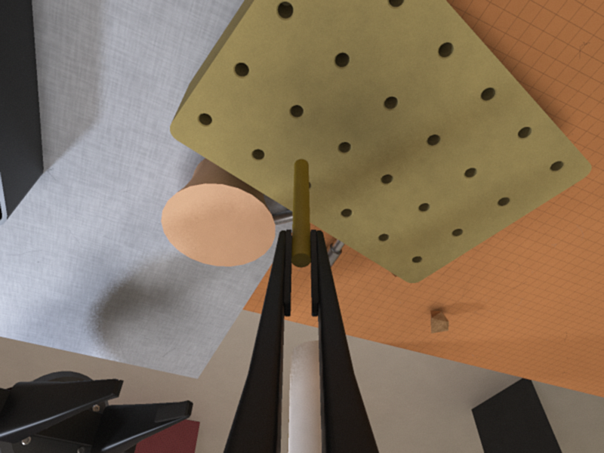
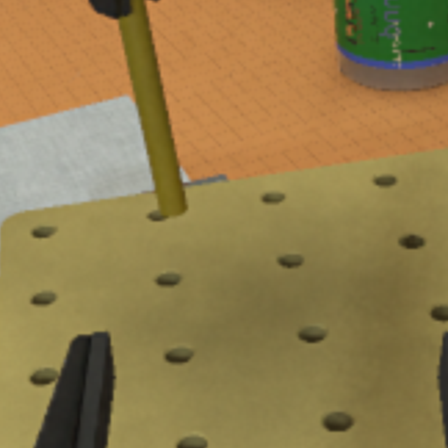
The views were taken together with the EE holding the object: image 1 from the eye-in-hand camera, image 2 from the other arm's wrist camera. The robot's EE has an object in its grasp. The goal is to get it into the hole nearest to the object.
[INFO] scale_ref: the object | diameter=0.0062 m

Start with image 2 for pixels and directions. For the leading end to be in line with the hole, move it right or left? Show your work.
Leading end at [173, 210], hole at [179, 353]
Gap along the axis ≈ 40.3 mm
Pushed straight in, it lands at [196, 354]
Its miss has a component of 16.9 px right
Scale that way ≈ 4.23 px/mm
Offset = 16.9 / 4.23 = 4.0 mm
Answer: left

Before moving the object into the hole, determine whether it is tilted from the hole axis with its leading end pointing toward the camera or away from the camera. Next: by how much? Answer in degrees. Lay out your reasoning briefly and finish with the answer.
If it were straight, the object would be seen about 59° from end-on
It's seen about 62° from end-on
Its rear end leans 62 - 59 = 3° away from the camera, so its leading end points toward the camera
Answer: 3° toward

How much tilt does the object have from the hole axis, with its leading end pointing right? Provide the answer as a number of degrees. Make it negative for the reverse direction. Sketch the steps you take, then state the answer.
Leading end at [173, 210]
30 mm back along its center line: [146, 82]
If it were straight, that would be at [154, 84]
The difference has a component of 7.2 px left
At about 4.93 px/mm, that's 7.2 / 4.93 = 1.5 mm
Its rear end leans asin(1.5 / 30) = 3° that way, so its leading end points right
Answer: 3

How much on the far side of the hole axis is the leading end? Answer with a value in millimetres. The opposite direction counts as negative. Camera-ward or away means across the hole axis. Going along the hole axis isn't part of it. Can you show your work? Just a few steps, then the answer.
Image 2: leading end at [173, 210], hole at [179, 353]
Image 1: leading end at [301, 165], hole at [296, 111]
Let g be the gap along the axis, d the offset away from image 2's camera, and s the offset to the right in image 2
s ≈ 4.0 mm
In image 2 it looks 31.0 mm out along the axis: 0.79 g + 0.61 d - 0.01 s = 31.0
In image 1 it looks 21.8 mm out along the axis: 0.46 g - 0.7 d + 0.54 s = 21.8
Solving: g = 40.4 mm, d = -1.5 mm
Answer: -1.5

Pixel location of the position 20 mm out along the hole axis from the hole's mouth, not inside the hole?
[167, 285]

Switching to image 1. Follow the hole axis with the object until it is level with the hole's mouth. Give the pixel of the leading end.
[301, 118]
